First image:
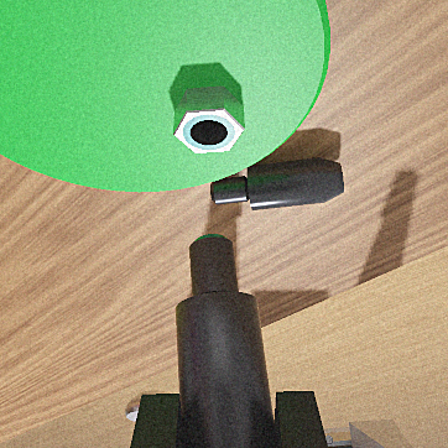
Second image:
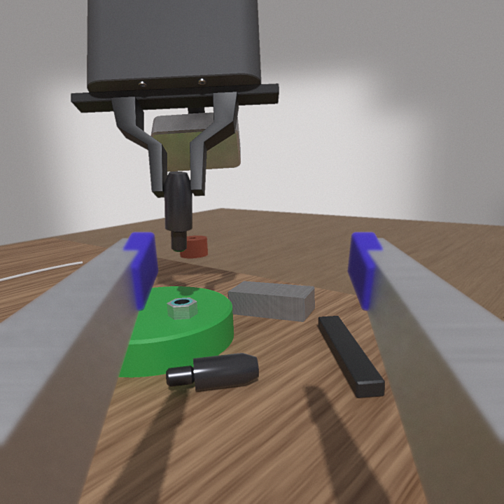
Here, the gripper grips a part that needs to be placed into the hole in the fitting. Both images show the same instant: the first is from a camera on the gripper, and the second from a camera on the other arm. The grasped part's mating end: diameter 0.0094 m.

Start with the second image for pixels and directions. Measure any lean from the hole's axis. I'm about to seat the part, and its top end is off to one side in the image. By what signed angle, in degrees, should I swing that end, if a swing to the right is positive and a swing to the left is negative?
-4°
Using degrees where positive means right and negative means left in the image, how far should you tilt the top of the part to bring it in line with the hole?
-4°
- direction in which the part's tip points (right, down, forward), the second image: [-0.04, 0.95, 0.31]
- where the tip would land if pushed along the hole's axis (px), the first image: [211, 129]
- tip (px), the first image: [210, 240]
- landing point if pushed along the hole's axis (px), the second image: [183, 301]
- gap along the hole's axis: 32.2 mm
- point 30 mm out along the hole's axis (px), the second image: [177, 254]
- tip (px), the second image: [179, 250]
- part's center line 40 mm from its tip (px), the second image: [178, 184]
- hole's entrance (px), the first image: [208, 132]
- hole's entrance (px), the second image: [181, 301]
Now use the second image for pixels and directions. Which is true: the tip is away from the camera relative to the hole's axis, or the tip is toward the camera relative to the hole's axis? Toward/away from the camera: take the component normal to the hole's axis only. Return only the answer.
away
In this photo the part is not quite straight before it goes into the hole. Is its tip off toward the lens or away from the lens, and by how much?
Away from the lens, 7°
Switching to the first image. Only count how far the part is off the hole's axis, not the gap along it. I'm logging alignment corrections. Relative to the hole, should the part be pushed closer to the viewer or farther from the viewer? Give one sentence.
It should be pushed farther from the viewer.
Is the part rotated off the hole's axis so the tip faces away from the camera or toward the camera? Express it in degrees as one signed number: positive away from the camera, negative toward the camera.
-6
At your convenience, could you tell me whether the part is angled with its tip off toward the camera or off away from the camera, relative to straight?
Toward
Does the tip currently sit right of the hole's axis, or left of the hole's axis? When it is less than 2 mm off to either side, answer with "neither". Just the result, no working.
neither
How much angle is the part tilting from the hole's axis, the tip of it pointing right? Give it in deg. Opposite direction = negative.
-5
